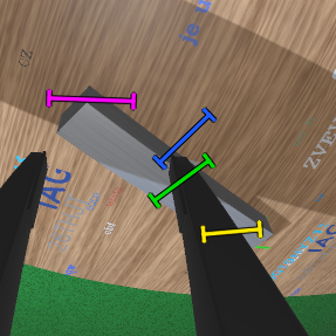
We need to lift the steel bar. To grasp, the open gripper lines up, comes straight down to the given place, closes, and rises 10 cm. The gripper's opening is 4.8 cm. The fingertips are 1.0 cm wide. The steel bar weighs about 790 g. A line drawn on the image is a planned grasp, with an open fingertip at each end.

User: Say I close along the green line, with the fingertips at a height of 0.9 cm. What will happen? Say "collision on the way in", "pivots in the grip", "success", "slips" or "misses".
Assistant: success
